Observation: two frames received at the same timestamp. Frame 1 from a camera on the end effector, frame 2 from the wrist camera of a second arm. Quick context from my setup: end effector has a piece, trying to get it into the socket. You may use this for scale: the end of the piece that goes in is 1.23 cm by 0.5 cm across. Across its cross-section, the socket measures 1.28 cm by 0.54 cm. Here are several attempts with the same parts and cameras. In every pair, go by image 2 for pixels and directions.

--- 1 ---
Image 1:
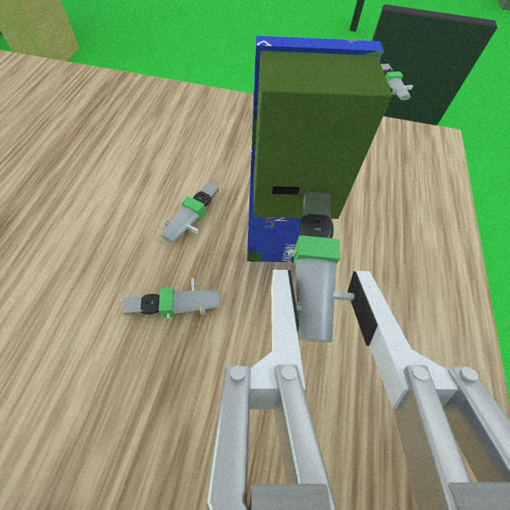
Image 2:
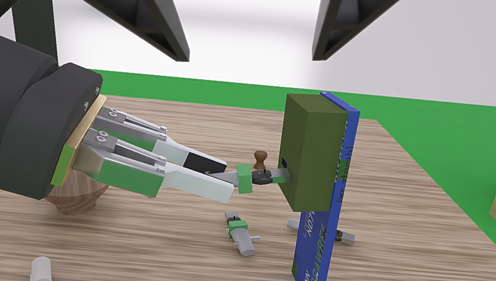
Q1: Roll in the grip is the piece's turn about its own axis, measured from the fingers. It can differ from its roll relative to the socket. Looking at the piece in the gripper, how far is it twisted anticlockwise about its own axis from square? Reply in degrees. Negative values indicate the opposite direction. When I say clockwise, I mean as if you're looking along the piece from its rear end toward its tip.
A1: 0

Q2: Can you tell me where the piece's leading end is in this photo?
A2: (288, 174)

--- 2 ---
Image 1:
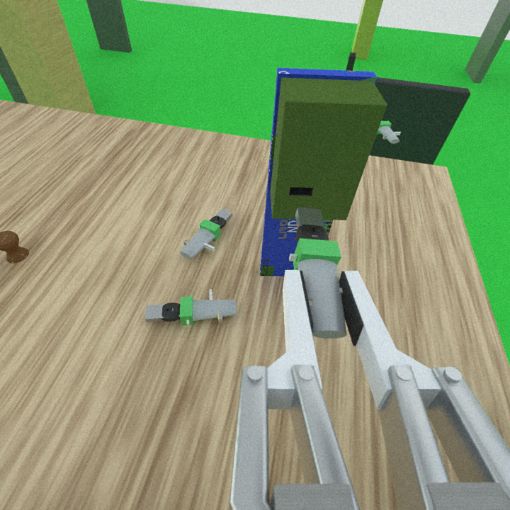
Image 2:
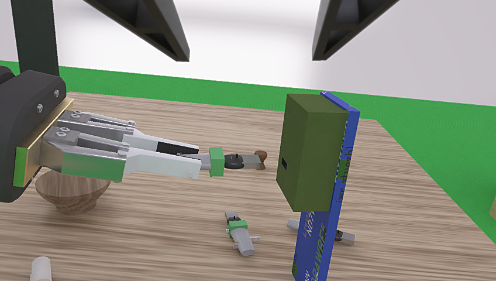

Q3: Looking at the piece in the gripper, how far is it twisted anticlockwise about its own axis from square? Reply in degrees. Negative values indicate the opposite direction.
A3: -5

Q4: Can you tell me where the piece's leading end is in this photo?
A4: (259, 161)

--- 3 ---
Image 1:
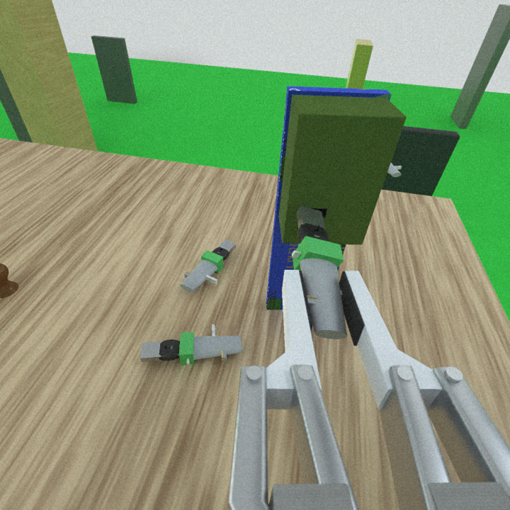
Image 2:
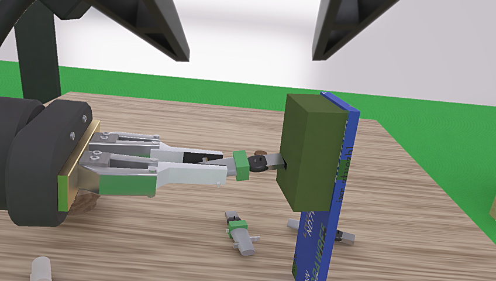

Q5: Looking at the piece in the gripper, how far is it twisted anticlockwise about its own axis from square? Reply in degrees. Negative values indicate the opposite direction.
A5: -17

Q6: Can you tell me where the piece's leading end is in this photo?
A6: (282, 160)

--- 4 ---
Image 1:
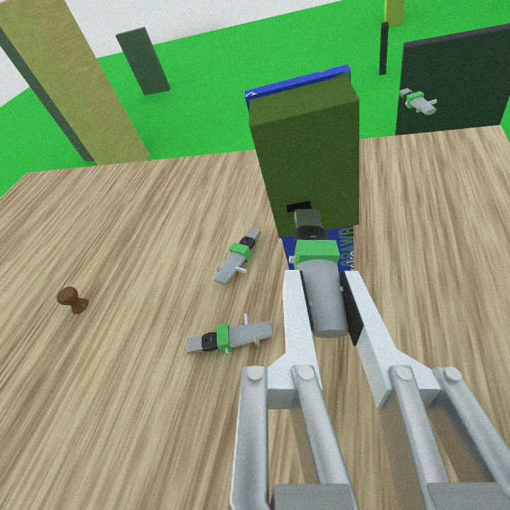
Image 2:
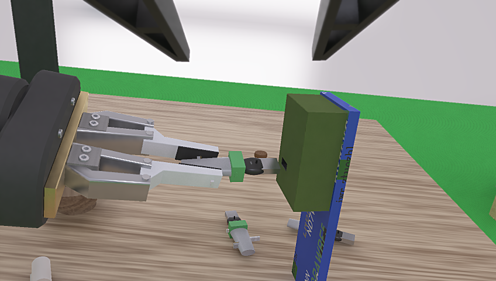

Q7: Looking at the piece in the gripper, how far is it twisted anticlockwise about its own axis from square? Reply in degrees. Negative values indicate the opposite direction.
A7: 0

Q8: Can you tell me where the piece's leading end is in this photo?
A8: (278, 165)
